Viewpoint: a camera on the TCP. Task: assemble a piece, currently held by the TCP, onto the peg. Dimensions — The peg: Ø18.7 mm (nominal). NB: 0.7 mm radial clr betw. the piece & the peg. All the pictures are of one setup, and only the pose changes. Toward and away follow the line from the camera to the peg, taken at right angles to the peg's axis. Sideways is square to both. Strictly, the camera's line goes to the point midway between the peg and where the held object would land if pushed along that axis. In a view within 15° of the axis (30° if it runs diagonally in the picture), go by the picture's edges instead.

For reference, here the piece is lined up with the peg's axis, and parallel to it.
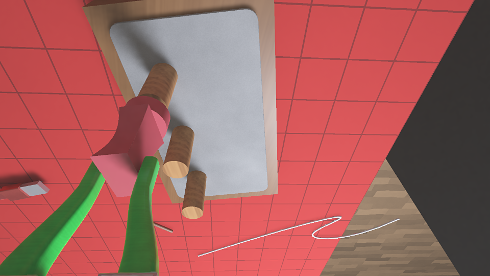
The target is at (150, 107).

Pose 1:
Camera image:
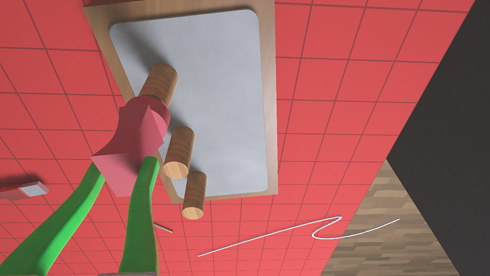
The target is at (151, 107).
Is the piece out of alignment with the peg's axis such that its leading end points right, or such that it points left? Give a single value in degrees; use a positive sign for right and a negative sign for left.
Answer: 0
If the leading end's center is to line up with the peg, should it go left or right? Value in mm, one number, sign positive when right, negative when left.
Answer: +0.2
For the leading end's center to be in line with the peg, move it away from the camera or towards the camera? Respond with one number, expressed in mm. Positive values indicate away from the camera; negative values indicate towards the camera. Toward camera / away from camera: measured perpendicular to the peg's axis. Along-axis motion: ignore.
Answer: -0.1

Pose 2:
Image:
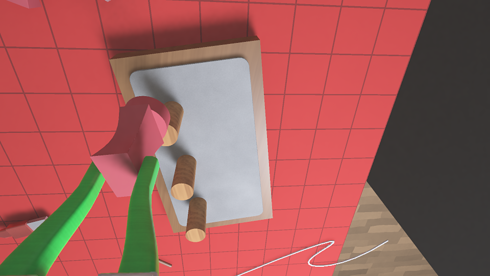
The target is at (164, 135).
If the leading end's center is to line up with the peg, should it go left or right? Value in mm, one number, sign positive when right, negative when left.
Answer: +14.2
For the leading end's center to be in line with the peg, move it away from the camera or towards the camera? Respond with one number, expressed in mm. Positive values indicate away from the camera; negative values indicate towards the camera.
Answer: +26.2

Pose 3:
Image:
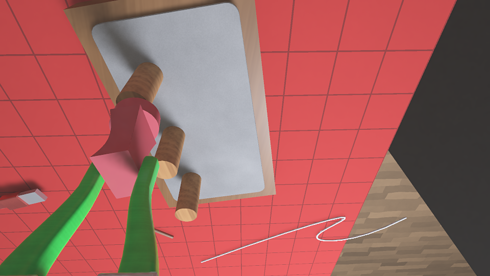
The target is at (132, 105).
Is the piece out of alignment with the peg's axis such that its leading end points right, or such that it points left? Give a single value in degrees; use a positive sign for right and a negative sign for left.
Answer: -6
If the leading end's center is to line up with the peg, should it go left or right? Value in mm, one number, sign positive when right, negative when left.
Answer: -5.1
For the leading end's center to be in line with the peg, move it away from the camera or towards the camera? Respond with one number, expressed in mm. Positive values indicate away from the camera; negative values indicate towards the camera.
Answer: -0.1

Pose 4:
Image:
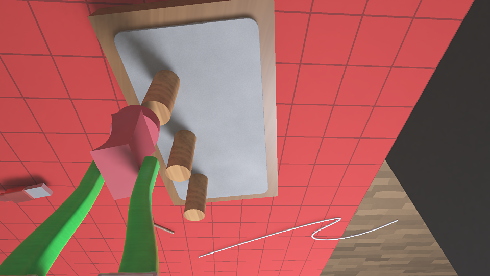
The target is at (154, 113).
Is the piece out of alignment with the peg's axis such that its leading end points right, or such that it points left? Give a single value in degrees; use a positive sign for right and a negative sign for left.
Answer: -3
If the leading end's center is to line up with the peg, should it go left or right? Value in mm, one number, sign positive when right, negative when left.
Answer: +6.4
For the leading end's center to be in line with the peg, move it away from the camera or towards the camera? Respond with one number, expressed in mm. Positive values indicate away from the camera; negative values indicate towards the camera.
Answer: -4.4

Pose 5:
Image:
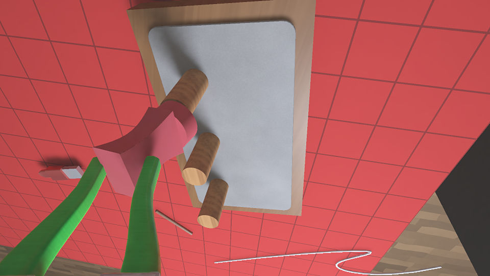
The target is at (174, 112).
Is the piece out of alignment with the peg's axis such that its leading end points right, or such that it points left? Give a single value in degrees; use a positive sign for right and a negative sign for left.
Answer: +12
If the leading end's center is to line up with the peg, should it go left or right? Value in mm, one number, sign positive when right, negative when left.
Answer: -4.2

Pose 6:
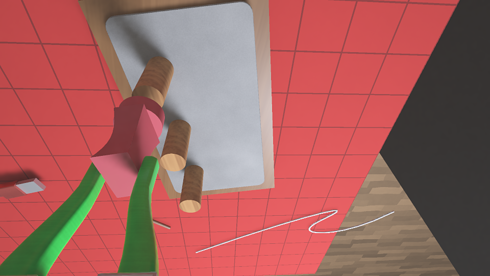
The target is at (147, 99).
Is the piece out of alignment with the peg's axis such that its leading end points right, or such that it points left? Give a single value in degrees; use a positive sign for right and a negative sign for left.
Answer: -3
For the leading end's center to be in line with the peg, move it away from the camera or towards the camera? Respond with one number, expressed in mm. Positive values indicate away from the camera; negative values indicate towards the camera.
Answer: -2.9

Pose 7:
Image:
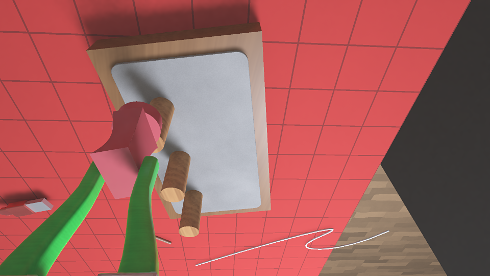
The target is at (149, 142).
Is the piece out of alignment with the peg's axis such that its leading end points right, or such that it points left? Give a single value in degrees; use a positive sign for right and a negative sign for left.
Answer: -3
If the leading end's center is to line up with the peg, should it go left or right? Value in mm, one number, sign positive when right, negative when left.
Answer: +9.8
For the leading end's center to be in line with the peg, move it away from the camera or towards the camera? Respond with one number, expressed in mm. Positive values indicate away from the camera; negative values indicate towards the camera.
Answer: +19.5
